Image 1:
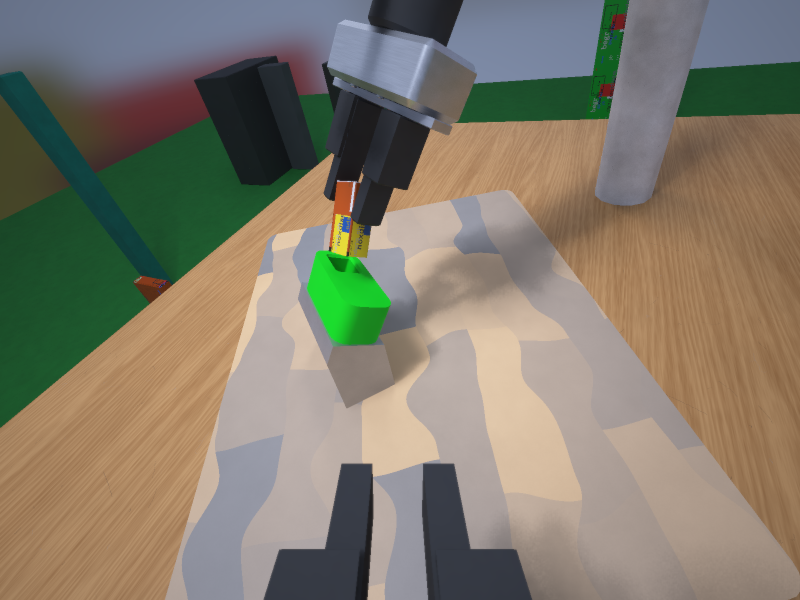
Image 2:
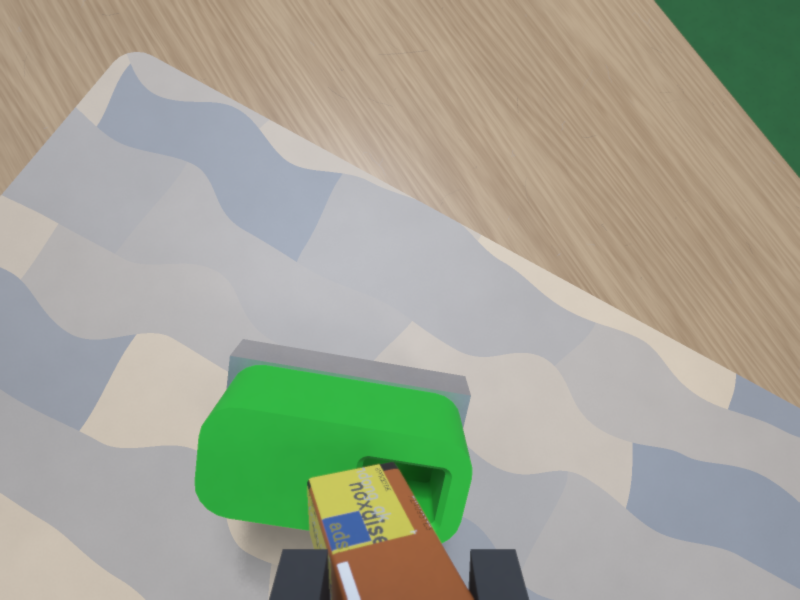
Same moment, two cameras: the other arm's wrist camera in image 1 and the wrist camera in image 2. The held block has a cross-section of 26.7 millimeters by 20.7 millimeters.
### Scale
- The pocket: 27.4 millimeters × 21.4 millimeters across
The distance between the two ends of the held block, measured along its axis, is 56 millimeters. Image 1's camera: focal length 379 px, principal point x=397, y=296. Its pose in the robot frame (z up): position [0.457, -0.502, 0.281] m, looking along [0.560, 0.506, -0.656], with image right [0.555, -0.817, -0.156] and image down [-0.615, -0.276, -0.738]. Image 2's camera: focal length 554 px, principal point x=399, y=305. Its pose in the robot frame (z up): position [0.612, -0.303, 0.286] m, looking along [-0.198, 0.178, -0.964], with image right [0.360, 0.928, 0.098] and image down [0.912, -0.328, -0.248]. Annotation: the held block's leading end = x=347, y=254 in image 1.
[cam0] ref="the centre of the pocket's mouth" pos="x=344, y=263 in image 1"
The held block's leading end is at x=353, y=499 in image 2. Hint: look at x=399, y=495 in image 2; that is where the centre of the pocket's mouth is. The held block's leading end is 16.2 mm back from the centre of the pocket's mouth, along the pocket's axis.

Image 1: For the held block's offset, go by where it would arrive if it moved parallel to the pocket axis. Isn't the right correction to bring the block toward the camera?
No

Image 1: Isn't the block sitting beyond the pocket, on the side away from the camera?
No

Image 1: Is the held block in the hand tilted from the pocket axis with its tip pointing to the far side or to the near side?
near side

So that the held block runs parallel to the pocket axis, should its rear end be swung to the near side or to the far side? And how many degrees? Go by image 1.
17 degrees to the near side

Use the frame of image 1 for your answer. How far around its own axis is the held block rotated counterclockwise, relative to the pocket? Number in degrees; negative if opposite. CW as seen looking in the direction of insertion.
10

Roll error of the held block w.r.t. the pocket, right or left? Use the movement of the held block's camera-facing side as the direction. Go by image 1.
right

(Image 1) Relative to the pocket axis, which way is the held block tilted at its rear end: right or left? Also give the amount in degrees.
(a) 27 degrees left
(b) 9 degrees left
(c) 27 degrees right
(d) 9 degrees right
b

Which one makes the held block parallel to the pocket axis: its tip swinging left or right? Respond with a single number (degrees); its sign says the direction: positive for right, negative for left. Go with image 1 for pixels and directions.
-9

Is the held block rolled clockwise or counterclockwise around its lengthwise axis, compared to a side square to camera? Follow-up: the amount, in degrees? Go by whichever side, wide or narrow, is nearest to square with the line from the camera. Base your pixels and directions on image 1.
35 degrees counterclockwise
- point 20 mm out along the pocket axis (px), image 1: x=350, y=242
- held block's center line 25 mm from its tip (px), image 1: x=351, y=223
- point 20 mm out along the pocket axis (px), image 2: x=400, y=536
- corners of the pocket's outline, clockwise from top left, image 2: x=363, y=460, x=446, y=473, x=434, y=528, x=353, y=516
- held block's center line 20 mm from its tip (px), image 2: x=372, y=546
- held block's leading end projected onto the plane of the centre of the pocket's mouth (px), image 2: x=356, y=468
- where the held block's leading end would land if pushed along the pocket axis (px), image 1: x=342, y=271

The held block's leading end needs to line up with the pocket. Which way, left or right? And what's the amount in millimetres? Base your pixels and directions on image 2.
14 mm right
